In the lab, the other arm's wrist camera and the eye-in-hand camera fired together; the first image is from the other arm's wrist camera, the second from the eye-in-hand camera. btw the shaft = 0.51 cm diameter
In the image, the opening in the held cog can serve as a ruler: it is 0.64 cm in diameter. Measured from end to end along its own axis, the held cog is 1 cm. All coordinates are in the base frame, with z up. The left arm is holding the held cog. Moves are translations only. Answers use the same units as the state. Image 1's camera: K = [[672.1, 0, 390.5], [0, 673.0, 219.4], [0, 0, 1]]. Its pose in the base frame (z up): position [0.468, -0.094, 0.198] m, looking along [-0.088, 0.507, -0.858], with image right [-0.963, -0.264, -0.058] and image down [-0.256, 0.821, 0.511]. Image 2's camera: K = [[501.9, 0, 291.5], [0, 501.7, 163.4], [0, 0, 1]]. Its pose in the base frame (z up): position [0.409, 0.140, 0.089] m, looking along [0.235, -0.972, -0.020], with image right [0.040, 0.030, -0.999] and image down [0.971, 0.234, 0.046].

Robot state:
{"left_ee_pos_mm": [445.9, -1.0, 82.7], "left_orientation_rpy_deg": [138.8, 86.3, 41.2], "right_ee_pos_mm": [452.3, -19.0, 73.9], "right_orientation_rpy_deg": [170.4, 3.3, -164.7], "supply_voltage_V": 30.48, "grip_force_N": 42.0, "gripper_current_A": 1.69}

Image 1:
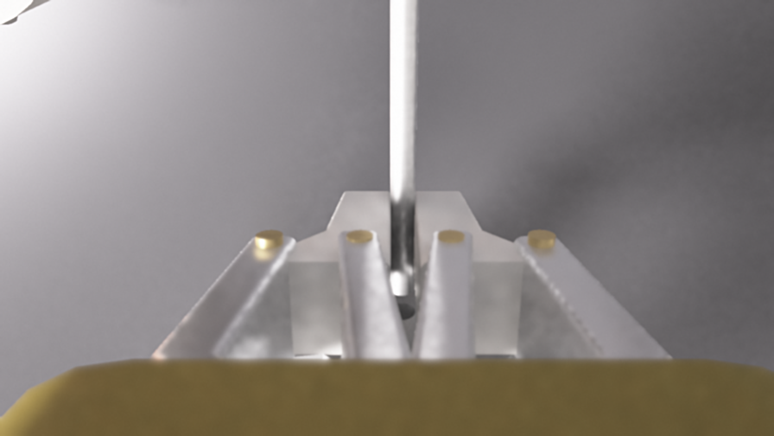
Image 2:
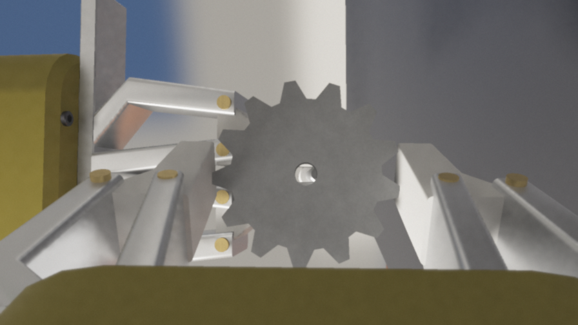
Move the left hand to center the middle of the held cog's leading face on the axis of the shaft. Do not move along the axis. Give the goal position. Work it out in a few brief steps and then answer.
Now at [445.9, -1.0, 82.7]
Move by [-0.1, 0.1, -3.6]
x: 445.9 - 0.1 = 445.8
y: -1.0 + 0.1 = -0.9
z: 82.7 - 3.6 = 79.1
=> [445.8, -0.9, 79.1]
